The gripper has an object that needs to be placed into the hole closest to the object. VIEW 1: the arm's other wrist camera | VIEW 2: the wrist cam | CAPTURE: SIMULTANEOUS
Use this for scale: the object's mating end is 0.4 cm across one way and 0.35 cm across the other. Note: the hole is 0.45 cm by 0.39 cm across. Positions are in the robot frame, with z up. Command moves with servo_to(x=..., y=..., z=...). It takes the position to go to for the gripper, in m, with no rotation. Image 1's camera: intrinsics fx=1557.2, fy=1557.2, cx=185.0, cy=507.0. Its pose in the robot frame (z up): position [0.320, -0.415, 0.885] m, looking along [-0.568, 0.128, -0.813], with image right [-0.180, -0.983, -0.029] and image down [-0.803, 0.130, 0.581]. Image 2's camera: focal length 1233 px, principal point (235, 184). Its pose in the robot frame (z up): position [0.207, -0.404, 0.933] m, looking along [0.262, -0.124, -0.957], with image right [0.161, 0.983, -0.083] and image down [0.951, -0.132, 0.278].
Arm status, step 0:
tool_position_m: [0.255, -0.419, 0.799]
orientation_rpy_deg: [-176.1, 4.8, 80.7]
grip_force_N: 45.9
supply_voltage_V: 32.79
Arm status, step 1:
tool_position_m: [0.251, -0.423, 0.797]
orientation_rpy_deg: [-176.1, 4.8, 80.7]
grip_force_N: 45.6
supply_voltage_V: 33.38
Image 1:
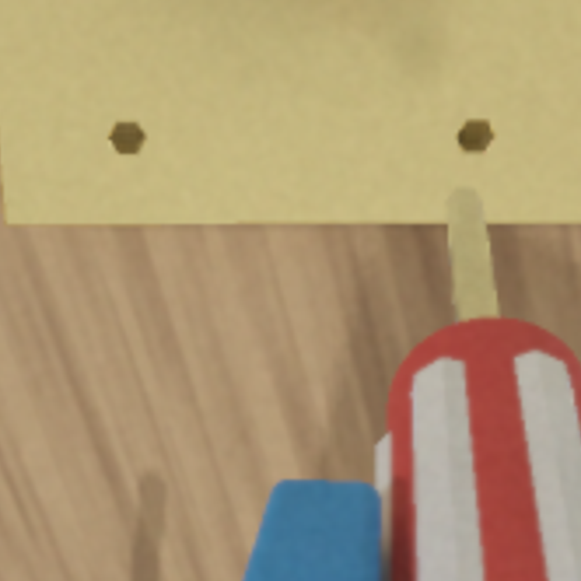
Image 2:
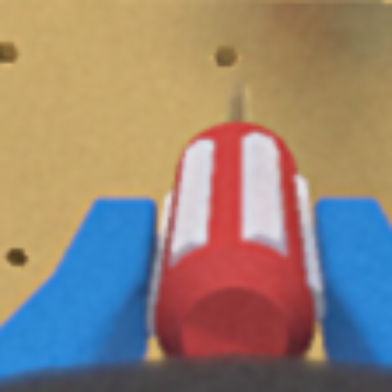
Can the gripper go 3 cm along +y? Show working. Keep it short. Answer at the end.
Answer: Now at [0.251, -0.423, 0.797]
Move by [0.000, 0.030, 0.000]
x: 0.251 + 0.000 = 0.251
y: -0.423 + 0.030 = -0.393
z: 0.797 + 0.000 = 0.797
Answer: servo_to(x=0.251, y=-0.393, z=0.797)
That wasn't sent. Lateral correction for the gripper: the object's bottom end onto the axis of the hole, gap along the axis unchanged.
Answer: servo_to(x=0.249, y=-0.427, z=0.797)
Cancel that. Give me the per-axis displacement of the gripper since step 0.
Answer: [-0.004, -0.004, -0.002]
